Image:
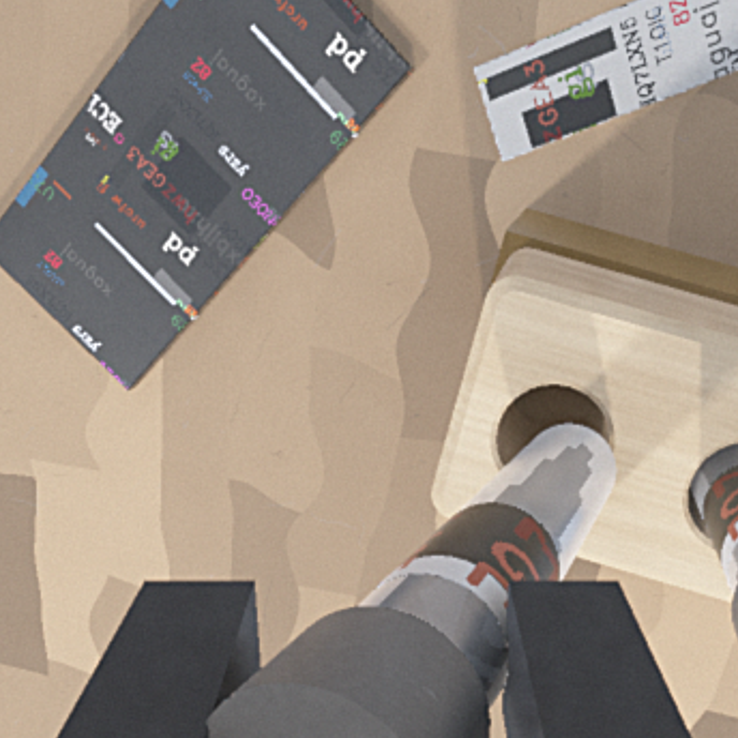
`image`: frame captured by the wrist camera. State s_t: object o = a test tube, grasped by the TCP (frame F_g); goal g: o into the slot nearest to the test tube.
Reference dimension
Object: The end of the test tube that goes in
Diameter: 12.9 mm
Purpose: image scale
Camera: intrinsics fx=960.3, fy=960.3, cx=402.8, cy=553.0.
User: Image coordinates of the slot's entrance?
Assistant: [551, 441]
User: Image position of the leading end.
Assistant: [570, 468]
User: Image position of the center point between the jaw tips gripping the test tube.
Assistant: [382, 641]
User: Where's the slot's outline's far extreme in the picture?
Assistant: [551, 494]
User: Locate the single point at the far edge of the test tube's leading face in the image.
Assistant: [569, 508]
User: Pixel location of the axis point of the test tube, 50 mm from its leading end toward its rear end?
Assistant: [477, 588]
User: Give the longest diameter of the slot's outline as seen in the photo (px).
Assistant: 114 px
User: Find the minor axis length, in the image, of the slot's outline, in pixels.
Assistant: 108 px
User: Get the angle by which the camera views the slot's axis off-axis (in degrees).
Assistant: 15 degrees
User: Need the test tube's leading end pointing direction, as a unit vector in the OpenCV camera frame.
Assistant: [0.33, -0.30, 0.90]
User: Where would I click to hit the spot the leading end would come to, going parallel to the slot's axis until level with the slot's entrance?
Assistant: [570, 464]
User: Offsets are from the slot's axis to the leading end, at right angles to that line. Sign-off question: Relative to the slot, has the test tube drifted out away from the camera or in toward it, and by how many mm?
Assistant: Out away from the camera, 3 mm
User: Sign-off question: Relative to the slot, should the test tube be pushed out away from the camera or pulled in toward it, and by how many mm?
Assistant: In toward the camera, 3 mm
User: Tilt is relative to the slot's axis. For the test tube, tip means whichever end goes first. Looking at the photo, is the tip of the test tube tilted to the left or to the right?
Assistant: To the right.
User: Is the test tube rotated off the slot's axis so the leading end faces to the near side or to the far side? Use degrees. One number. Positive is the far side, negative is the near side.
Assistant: 4
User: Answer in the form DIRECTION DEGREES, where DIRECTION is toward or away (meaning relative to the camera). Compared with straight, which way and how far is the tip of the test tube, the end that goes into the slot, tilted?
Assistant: away 4
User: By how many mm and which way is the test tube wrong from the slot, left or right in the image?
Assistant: 3 mm right
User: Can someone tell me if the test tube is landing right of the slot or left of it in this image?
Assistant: It's landing right of it.
